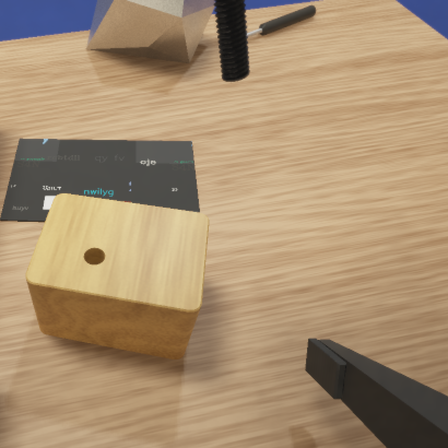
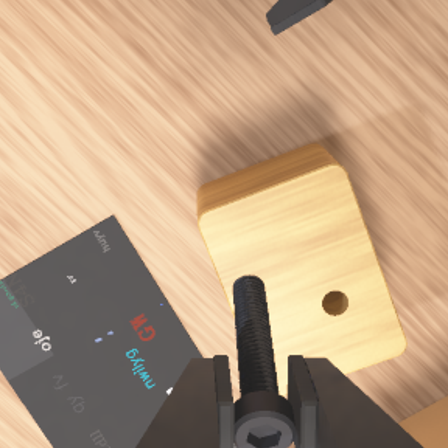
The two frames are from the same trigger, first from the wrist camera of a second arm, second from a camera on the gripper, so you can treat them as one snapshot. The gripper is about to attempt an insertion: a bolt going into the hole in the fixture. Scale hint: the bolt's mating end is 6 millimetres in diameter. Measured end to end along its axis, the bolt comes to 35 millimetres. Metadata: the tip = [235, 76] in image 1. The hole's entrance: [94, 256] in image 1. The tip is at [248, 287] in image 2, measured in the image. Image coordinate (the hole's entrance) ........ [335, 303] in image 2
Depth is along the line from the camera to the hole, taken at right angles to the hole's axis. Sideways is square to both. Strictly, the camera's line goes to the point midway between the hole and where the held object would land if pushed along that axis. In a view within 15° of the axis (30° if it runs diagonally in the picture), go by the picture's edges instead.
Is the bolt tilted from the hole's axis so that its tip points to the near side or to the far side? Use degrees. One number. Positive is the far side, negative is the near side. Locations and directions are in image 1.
-8
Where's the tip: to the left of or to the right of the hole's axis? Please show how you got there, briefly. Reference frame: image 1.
Tip at [235, 76], hole at [94, 256]
Gap along the axis ≈ 53.3 mm
Pushed straight in, it lands at [195, 231]
Its miss has a component of 97.4 px right
Scale that way ≈ 3.22 px/mm
Offset = 97.4 / 3.22 = 30.2 mm
Answer: right
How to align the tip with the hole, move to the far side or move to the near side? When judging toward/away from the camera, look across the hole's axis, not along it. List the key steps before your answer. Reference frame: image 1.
Image 1: tip at [235, 76], hole at [94, 256]
Image 2: tip at [248, 287], hole at [335, 303]
Let g be the gap along the axis, d the offset away from image 1's camera, and s the offset to the right in image 1
s ≈ 30.2 mm
In image 1 it looks 38.0 mm out along the axis: 0.59 g + 0.79 d - 0.15 s = 38.0
In image 2 it looks -12.4 mm across the axis (right is positive): -1.0 d + 0.05 s = -12.4
Solving: g = 53.5 mm, d = 13.9 mm
Answer: near side
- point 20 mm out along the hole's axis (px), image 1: [92, 212]
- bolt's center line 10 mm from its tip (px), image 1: [231, 28]
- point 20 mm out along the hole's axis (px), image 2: [350, 333]
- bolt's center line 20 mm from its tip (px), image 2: [256, 363]
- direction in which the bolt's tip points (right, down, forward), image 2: [0.02, -0.53, 0.85]
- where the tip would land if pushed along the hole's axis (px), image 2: [233, 218]
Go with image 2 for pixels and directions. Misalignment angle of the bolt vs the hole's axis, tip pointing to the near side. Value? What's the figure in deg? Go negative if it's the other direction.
18
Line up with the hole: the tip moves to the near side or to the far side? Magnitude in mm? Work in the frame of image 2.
29.5 mm to the far side
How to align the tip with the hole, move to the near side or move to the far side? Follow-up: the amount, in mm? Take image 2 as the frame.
29.5 mm to the far side
